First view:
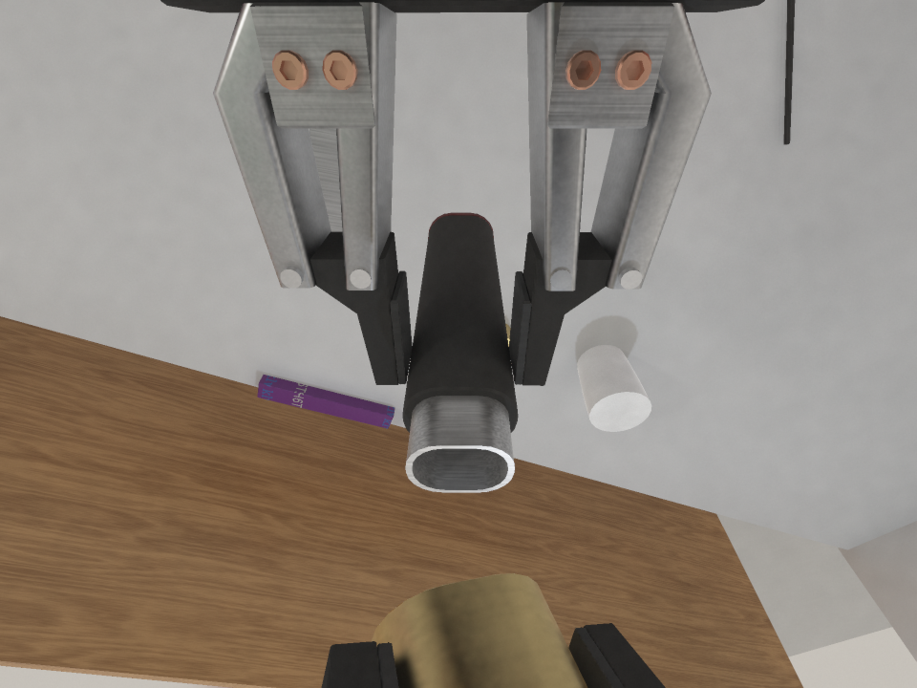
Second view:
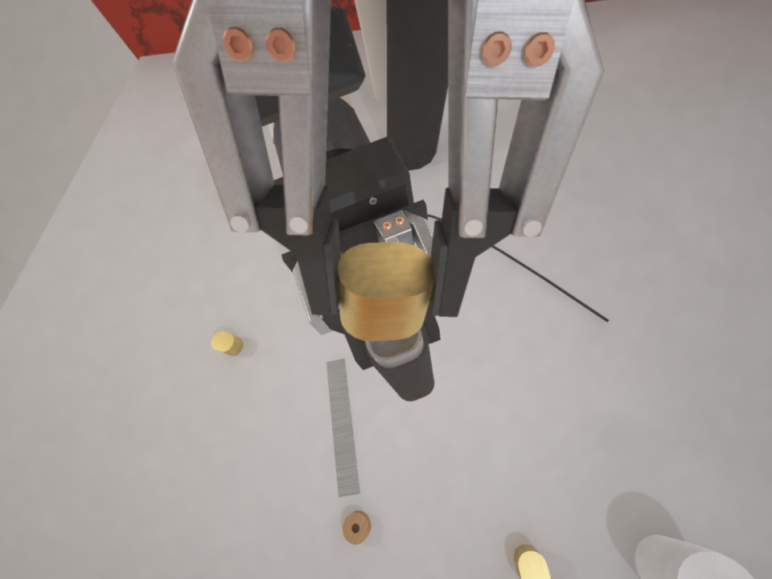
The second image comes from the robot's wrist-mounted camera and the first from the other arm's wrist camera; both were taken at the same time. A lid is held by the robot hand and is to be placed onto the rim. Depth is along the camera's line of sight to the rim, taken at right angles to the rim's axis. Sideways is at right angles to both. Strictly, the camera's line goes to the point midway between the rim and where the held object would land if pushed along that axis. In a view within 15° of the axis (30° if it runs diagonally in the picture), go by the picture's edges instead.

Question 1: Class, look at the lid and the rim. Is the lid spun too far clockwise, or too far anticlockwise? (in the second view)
clockwise
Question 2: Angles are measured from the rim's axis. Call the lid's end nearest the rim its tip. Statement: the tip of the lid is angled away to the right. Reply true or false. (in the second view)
false
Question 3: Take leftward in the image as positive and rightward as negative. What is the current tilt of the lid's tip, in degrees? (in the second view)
18°
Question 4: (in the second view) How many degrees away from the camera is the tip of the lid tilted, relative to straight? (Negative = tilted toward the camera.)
-10°
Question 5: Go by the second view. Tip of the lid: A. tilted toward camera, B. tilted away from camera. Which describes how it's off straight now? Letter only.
A
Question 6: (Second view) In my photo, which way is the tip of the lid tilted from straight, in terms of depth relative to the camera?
Toward the camera
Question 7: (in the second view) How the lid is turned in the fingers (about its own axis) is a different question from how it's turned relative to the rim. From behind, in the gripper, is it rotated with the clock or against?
against
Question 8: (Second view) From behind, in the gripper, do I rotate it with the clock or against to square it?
with
